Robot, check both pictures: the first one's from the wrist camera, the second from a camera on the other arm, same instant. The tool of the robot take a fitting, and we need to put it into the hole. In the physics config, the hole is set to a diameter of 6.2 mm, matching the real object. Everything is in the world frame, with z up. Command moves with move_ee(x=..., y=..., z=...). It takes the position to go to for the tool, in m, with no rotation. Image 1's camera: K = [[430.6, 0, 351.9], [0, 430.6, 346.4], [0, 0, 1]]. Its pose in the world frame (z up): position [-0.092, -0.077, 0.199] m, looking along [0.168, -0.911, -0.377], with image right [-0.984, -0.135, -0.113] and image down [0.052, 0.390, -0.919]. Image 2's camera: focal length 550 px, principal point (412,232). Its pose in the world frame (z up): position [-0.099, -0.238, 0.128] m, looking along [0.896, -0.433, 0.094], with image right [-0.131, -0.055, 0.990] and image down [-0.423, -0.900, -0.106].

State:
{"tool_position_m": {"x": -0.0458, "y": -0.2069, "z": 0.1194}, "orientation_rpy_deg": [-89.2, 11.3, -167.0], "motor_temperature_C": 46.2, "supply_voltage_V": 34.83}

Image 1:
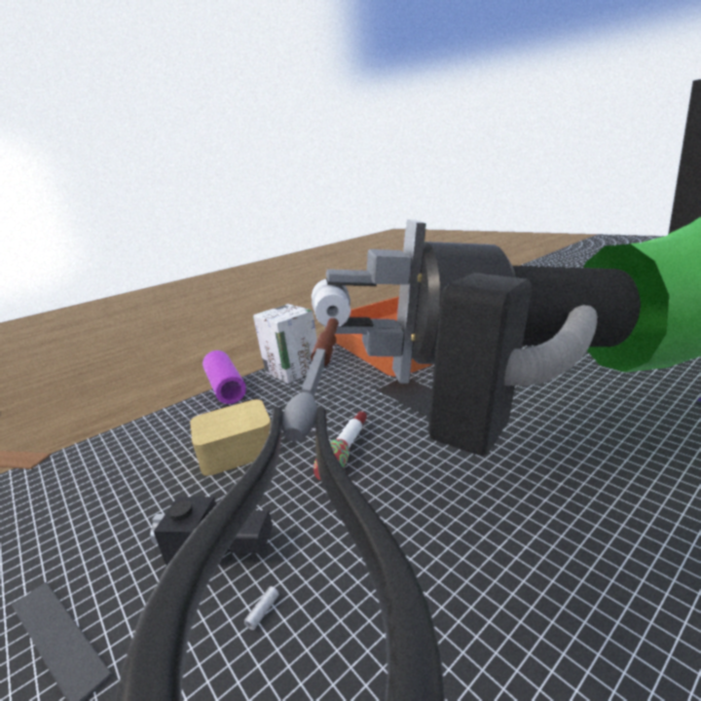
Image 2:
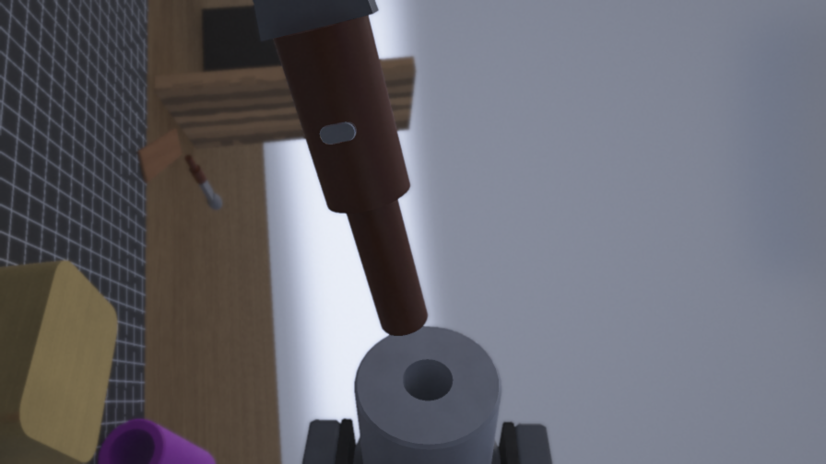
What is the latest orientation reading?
[-89.2, 11.3, -167.0]
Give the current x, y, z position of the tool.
{"x": -0.0458, "y": -0.2069, "z": 0.1194}
